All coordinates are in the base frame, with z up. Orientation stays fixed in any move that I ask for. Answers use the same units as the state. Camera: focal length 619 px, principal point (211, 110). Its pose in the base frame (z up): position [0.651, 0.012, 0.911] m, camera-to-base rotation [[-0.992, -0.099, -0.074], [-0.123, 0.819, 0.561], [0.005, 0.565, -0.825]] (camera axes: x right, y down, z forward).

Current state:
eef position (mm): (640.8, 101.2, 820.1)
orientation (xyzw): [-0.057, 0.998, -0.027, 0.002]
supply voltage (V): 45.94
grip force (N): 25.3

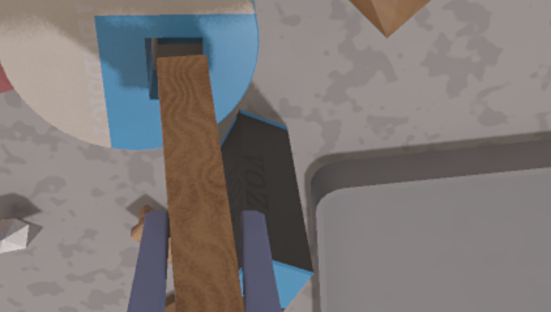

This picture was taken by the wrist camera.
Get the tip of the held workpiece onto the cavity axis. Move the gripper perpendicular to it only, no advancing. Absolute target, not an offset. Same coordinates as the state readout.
(642.5, 102.1, 820.1)
